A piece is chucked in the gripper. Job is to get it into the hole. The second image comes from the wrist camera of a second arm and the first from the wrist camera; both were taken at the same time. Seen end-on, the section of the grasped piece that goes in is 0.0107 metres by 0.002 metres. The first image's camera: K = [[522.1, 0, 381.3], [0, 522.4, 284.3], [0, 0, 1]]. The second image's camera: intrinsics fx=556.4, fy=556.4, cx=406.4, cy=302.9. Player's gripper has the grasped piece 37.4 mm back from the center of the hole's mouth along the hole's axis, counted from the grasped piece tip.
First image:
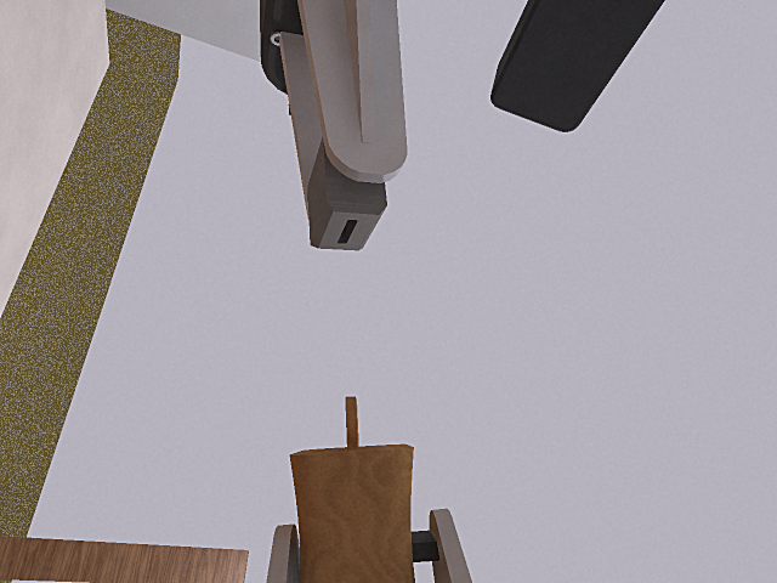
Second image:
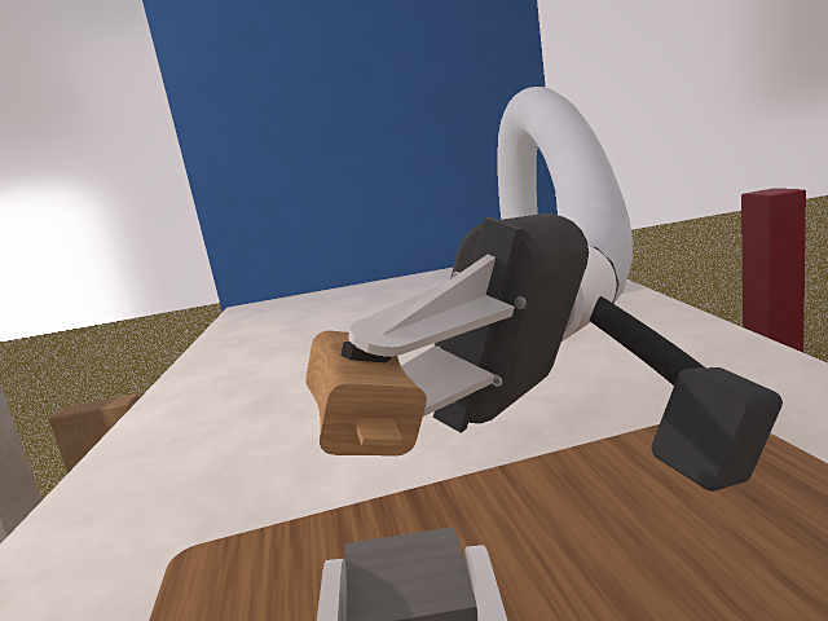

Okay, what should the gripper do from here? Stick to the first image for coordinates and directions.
Swing the piece's tail end 7 degrees to the near side, pivoting on its tip. Roll it 16 degrees clockwise, as seen from its tail end. Move the piece 2 mm right. Then slide it straight in.
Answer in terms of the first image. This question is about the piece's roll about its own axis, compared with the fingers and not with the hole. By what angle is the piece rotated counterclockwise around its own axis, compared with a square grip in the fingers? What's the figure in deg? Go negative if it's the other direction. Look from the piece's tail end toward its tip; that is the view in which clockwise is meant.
1
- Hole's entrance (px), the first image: (347, 232)
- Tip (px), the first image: (351, 398)
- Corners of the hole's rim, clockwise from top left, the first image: (347, 219), (358, 220), (346, 243), (336, 243)
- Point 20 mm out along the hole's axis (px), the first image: (353, 315)
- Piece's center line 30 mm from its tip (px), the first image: (358, 565)
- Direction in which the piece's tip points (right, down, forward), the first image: [-0.06, -0.96, 0.26]
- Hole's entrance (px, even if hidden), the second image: (402, 554)
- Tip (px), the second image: (382, 442)
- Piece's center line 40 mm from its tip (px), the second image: (352, 367)
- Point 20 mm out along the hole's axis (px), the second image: (389, 483)
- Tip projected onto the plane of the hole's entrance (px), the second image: (402, 561)
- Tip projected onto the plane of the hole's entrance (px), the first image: (339, 231)
